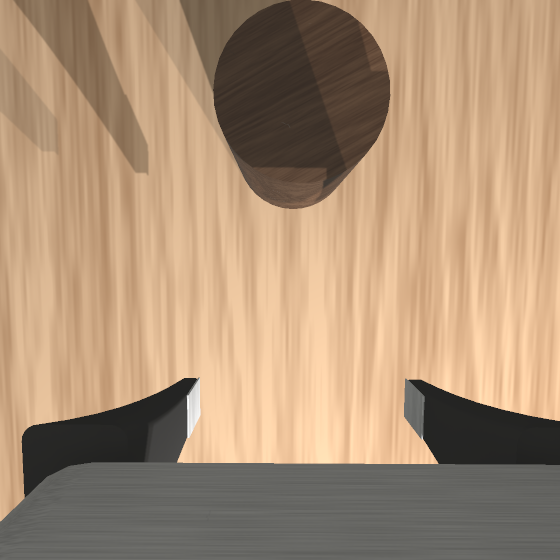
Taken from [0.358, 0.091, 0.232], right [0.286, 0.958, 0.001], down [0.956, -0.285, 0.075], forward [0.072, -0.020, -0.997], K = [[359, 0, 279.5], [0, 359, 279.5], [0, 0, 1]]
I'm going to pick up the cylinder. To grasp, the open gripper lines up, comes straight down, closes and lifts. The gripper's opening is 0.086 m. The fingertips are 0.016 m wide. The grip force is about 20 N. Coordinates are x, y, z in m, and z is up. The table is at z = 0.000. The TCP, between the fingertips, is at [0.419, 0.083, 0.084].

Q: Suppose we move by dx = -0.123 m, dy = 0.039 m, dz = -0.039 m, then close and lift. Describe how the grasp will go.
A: It's held firmly, and lifts cleanly.

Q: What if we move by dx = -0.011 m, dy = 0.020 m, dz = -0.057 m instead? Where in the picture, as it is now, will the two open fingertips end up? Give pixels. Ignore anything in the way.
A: [250, 330] and [399, 330]

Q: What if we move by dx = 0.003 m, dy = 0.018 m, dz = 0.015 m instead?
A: [238, 407] and [465, 408]

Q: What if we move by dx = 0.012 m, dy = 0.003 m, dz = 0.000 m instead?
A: [216, 420] and [419, 421]

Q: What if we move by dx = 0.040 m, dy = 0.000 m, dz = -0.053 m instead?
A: [241, 424] and [390, 425]
